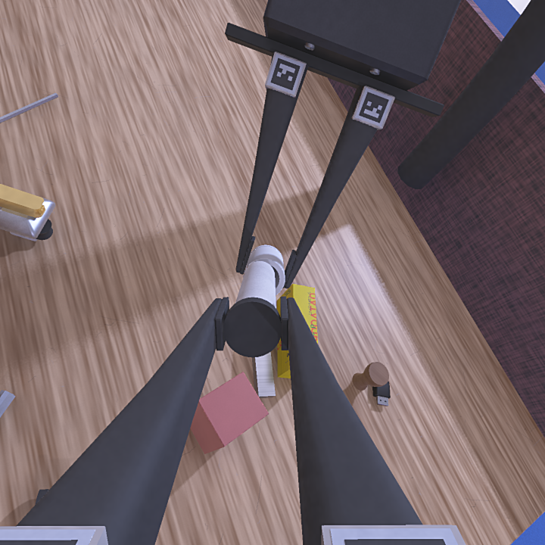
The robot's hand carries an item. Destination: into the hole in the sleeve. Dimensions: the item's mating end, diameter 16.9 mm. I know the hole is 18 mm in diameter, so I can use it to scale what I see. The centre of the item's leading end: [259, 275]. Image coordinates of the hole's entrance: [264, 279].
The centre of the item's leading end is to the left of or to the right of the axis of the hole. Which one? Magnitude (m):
left, 0.002 m

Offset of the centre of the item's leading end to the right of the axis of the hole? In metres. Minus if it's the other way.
-0.002

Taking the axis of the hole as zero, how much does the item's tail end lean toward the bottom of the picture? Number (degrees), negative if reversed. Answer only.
-2

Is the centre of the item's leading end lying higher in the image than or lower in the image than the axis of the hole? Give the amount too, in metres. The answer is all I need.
higher, 0.004 m
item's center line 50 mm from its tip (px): [256, 299]
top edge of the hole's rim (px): [264, 263]
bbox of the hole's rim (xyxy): [248, 264, 279, 293]
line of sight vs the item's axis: 12°

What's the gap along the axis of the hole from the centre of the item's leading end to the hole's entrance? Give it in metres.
Unclear when looking along the axis: roughly 0.000 to 0.013 m. A look from the side would settle it.
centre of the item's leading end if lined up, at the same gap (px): [263, 281]
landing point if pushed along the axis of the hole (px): [260, 272]
